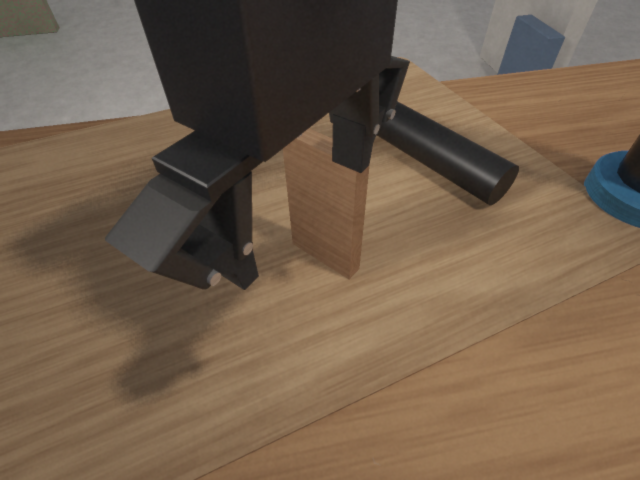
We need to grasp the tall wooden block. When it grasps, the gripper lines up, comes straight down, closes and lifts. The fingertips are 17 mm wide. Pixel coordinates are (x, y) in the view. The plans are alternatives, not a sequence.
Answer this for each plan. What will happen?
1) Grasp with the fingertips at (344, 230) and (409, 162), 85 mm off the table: It slips out of the fingers as they lift.
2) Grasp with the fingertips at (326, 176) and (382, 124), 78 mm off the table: A finger hits the tall wooden block on the way in.
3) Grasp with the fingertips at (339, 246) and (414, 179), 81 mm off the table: The fingers miss it, and close on air.
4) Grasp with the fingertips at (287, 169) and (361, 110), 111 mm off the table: The fingers miss it, and close on air.
